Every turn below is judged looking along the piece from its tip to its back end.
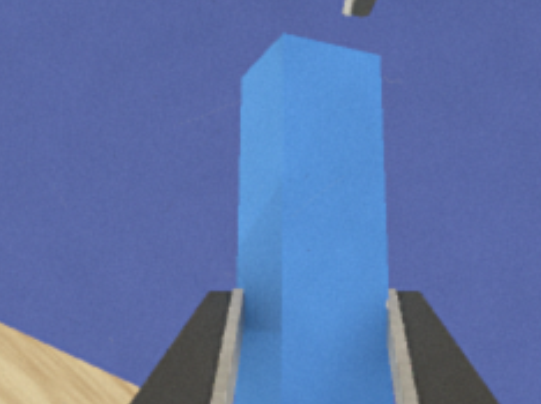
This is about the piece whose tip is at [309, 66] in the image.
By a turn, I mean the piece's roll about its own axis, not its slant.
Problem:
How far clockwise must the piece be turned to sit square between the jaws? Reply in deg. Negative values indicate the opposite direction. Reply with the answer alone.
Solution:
26
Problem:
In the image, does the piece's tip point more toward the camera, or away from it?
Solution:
Away
